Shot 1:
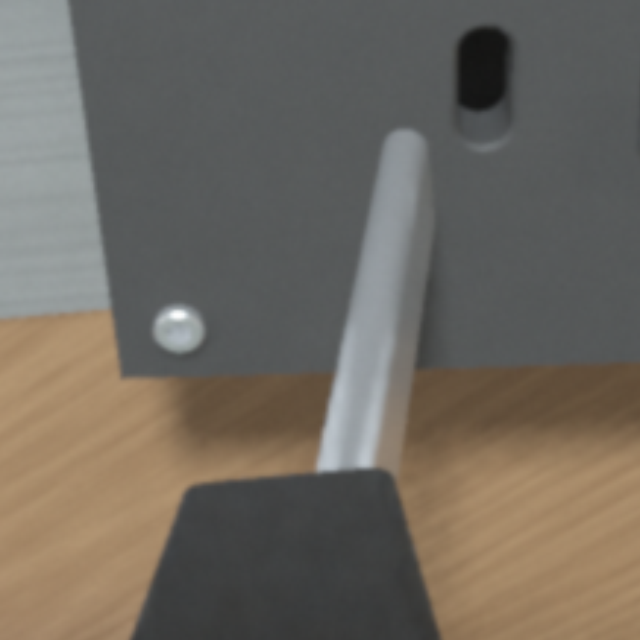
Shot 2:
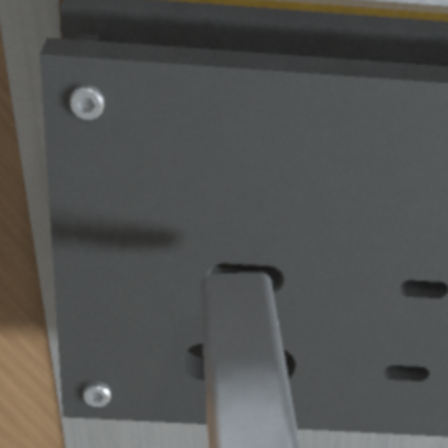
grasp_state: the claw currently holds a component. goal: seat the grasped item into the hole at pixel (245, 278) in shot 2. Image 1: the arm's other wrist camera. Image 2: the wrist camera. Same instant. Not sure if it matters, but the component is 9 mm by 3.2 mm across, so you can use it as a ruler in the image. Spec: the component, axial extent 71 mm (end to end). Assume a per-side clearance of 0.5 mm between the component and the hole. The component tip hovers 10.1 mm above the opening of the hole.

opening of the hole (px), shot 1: x=484, y=89
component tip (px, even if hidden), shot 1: x=409, y=181
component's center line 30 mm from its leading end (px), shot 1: x=365, y=434
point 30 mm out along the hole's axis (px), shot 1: x=521, y=328
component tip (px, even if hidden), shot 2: x=235, y=282
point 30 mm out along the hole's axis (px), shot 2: x=243, y=422
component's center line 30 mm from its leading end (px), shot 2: x=250, y=415
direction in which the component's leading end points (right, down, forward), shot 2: [-0.08, -0.52, 0.85]
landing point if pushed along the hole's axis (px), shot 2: x=236, y=240
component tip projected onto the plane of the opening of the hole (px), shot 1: x=404, y=111
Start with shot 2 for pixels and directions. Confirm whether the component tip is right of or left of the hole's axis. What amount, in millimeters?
left, 1.3 mm
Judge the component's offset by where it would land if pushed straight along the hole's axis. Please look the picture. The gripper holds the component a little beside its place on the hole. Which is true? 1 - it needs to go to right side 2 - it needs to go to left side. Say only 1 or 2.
1
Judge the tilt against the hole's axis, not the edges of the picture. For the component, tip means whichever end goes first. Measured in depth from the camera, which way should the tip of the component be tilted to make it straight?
Toward the camera
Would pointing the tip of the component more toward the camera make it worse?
No
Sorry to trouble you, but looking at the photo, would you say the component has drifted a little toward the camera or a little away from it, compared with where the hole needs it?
toward
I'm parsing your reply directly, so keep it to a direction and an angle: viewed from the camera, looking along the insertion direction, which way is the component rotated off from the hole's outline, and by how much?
counterclockwise 4°
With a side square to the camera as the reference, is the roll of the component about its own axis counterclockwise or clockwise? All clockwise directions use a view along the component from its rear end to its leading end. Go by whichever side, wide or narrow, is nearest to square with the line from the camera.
clockwise
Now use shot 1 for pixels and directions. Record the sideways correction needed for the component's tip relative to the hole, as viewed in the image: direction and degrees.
Left, 7°
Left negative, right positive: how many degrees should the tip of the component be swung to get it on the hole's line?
-7°
